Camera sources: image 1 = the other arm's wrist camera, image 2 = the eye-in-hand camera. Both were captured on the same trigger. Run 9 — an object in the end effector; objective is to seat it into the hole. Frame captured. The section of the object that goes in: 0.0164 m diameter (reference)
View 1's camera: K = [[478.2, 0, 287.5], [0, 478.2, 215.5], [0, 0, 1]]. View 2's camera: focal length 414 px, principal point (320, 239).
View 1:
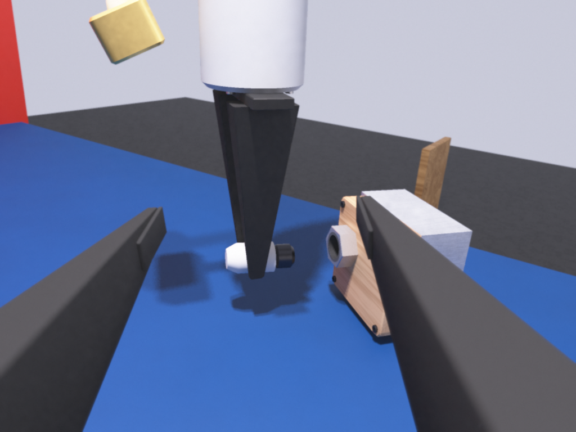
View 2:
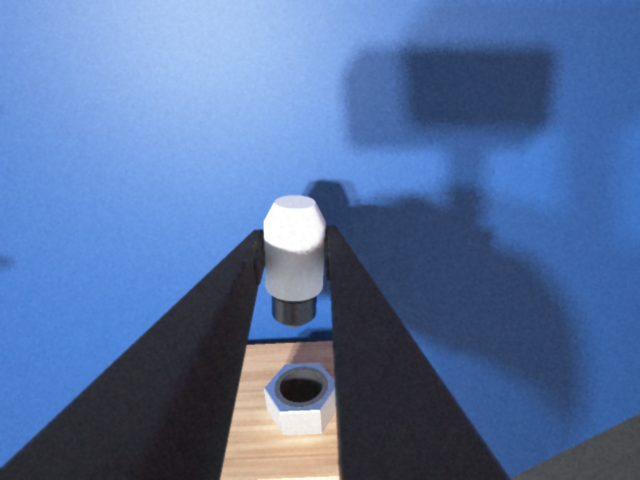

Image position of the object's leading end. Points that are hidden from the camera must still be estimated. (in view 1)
(292, 255)
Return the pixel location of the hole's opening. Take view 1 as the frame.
(333, 246)
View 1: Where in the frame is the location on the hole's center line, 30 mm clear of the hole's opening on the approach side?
(293, 250)
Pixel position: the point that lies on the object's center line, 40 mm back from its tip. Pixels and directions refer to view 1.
(234, 258)
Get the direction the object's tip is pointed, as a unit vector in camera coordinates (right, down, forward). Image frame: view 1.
[0.97, -0.03, 0.24]
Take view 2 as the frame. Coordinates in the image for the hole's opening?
(301, 385)
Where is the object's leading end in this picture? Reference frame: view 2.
(294, 317)
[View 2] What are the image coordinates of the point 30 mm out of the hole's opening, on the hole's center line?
(294, 324)
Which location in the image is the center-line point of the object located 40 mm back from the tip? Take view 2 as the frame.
(294, 217)
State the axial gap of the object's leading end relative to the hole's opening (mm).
30.4 mm
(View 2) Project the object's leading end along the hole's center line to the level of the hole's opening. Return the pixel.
(300, 379)
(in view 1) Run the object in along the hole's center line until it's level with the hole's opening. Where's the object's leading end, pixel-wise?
(333, 251)
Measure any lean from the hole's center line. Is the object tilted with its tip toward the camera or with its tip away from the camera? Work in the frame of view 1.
It's tilted 5° with its tip toward the camera.
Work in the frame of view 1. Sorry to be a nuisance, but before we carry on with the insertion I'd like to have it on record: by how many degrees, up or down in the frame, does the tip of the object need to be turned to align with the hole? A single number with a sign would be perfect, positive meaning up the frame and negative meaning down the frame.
+2°
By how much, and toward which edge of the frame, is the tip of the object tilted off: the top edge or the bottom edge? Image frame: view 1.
2° toward the bottom edge
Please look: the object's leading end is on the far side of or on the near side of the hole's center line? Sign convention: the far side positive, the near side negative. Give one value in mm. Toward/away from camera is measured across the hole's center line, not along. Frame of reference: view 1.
+1.3
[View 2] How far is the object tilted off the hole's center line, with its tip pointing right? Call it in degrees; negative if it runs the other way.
-5
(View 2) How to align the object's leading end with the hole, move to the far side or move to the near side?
near side
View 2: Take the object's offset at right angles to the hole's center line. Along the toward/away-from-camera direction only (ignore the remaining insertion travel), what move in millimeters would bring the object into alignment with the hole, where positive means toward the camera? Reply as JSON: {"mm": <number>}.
{"mm": 3.6}
